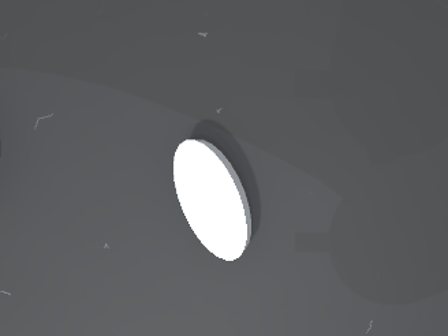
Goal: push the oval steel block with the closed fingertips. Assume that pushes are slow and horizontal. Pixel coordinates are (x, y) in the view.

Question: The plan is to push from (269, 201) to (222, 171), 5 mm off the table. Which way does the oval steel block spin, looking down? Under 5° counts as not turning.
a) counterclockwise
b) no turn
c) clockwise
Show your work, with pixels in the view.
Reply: In the view, it goes mostly left.
The center of mass is at (214, 201).
The push's line passes above the center of mass.
Pushing left, above the center of mass, turns it counterclockwise.
Answer: a
